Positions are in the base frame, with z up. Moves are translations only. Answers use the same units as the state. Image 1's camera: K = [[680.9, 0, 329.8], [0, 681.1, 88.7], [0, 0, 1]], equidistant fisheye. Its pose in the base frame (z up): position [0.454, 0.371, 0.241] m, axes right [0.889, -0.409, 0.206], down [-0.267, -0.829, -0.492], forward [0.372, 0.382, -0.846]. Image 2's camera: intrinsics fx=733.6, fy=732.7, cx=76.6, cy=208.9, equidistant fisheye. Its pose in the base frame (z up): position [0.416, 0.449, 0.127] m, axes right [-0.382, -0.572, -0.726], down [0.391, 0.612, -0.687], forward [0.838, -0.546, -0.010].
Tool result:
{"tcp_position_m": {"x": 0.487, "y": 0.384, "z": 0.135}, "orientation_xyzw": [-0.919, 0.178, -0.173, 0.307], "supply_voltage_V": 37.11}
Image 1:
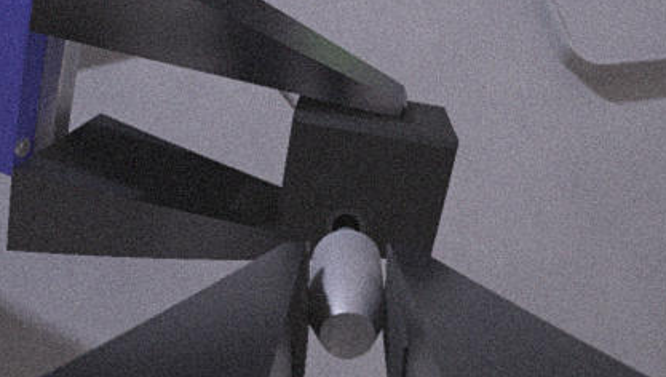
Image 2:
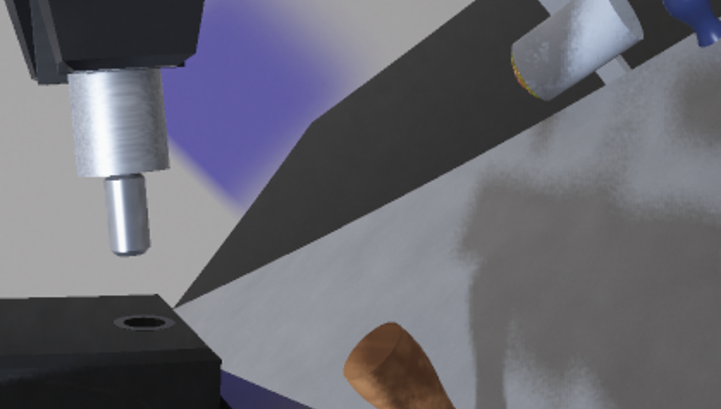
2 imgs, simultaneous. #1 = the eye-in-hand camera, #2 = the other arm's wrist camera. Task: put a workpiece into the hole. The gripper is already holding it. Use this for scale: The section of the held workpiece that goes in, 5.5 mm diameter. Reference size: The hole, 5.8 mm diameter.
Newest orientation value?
[-0.919, 0.178, -0.173, 0.307]
